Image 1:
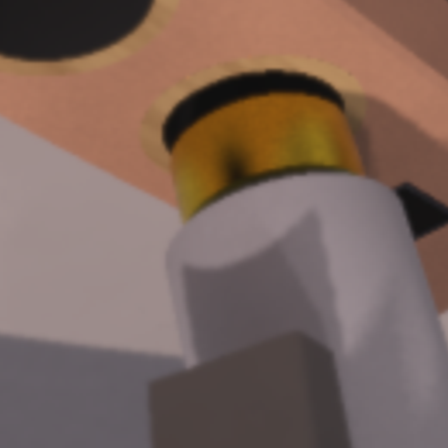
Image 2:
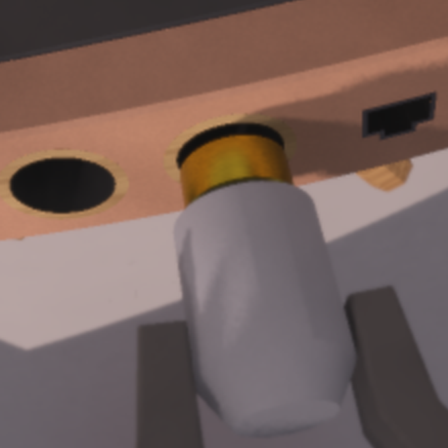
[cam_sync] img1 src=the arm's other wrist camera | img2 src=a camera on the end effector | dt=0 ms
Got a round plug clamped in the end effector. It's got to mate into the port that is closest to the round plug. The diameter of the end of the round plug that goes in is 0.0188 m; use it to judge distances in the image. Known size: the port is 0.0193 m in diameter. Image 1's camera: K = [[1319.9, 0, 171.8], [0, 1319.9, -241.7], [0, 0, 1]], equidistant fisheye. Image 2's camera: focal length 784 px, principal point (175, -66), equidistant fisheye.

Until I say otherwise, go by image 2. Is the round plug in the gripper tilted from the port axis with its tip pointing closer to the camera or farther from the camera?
farther
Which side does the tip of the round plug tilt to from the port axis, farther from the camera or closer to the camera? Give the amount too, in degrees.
4 degrees farther
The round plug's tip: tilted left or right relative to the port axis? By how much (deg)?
1 degree left
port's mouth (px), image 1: (253, 124)
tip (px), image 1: (254, 129)
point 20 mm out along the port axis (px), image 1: (285, 294)
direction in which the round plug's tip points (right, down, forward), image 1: [-0.17, -0.61, 0.77]
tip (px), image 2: (231, 157)
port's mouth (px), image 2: (230, 154)
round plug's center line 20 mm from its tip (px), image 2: (251, 254)
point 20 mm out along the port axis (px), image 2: (249, 255)
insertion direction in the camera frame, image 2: [-0.11, -0.64, 0.76]
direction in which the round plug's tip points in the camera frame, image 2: [-0.12, -0.59, 0.80]
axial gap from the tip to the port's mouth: 1 mm
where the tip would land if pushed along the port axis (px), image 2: (230, 154)
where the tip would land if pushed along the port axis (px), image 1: (254, 124)
